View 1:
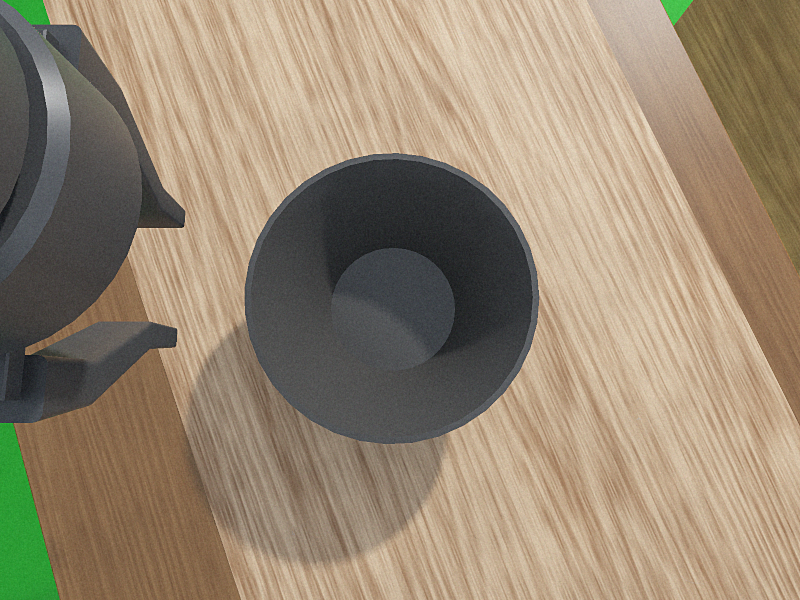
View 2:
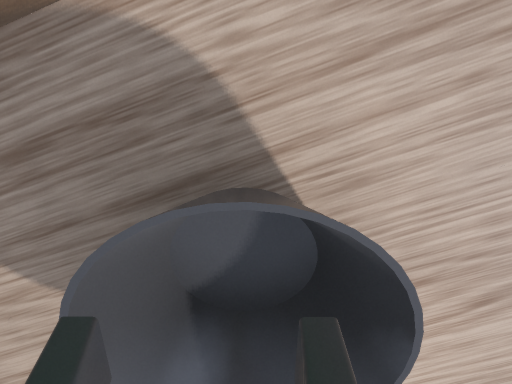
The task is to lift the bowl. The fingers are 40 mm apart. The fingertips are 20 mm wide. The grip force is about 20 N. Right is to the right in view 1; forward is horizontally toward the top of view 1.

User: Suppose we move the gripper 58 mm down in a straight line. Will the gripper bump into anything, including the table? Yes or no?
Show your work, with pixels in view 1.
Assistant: Path of the gripper's tip: [155, 277] to [206, 299]
Height above the table: 138 mm to 80 mm
Nothing is in the way.
Answer: No
